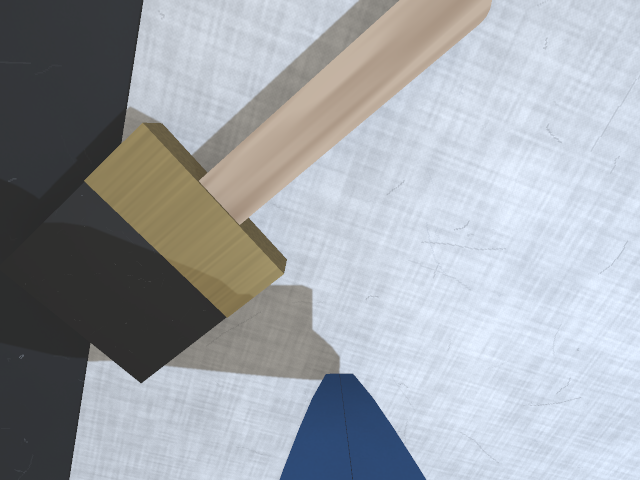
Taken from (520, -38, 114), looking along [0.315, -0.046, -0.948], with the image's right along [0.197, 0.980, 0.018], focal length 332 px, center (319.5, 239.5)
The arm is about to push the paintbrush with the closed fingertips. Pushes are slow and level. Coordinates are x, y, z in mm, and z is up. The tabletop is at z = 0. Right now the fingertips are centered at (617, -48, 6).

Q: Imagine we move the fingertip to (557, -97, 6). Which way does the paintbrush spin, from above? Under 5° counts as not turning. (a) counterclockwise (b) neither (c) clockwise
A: c

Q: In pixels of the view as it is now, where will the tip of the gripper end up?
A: (170, 272)

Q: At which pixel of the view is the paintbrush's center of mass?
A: (207, 214)
